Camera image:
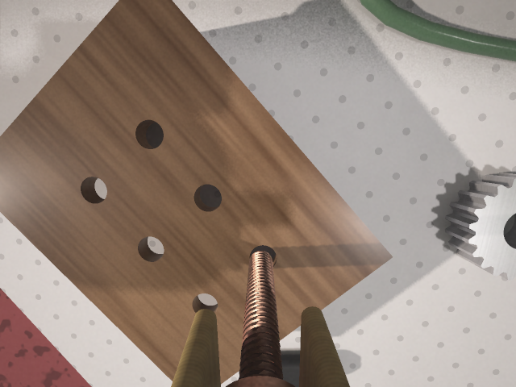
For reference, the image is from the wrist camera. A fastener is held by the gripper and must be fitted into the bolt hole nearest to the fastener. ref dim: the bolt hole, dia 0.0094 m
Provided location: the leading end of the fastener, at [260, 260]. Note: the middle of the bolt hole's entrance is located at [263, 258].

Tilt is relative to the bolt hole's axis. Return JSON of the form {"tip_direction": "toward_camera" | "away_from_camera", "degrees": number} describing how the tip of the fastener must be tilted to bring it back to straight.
{"tip_direction": "away_from_camera", "degrees": 5}

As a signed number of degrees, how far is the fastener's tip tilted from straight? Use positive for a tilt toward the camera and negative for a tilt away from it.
+5°

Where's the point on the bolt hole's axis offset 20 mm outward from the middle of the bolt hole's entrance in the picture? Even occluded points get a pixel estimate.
[260, 294]

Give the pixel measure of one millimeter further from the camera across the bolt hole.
2.7

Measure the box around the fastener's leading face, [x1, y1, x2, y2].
[249, 250, 272, 270]

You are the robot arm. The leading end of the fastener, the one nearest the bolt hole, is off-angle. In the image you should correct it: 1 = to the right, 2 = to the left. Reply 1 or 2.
1

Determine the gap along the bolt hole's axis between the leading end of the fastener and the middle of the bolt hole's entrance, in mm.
1 mm

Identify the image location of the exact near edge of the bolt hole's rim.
[264, 245]

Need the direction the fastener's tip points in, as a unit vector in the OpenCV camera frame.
[0.01, -0.23, 0.97]

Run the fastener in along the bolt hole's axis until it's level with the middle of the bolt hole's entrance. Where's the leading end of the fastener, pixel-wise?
[261, 258]

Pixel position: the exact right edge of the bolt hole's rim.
[276, 259]

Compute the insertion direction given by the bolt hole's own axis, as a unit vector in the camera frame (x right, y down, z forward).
[0.05, -0.14, 0.99]

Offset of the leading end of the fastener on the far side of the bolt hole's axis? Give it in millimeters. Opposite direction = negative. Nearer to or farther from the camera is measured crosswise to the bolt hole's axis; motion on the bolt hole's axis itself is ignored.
0

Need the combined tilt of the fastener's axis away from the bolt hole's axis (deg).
6°
